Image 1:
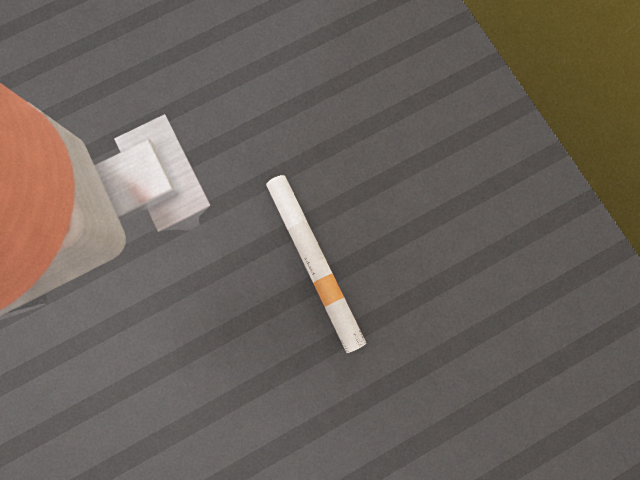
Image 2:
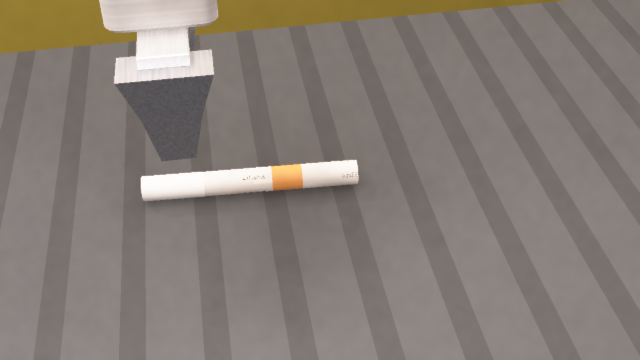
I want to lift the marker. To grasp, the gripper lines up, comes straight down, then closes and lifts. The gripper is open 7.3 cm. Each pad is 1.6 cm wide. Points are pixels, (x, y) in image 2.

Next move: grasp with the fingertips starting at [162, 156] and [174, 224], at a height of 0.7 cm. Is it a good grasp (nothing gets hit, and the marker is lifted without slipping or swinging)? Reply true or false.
true
